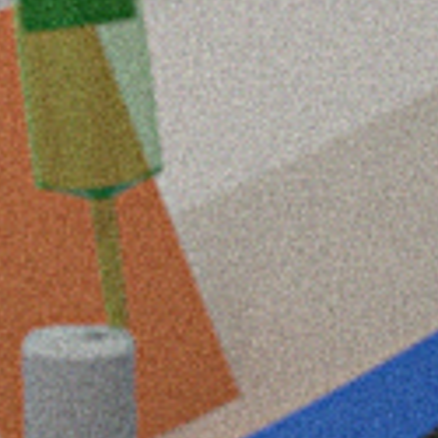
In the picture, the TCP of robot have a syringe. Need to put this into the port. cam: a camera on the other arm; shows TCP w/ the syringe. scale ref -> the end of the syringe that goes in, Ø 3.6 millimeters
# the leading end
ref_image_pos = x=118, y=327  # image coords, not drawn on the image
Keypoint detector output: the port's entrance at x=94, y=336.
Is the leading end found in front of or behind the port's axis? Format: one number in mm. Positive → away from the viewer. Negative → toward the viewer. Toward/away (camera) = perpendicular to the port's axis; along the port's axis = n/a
0
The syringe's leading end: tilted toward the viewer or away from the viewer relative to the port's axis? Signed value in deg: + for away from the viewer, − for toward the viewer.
4
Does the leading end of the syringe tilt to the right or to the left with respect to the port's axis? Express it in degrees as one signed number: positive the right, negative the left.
6
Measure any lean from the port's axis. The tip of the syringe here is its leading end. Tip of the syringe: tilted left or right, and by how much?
Right by 6°
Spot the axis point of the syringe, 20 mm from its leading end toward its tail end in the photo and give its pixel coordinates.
x=101, y=196
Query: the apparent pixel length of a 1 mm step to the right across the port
6.9
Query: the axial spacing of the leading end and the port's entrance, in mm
1
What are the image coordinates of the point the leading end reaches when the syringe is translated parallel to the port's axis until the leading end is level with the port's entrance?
x=118, y=336
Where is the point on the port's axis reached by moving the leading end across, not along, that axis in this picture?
x=94, y=328
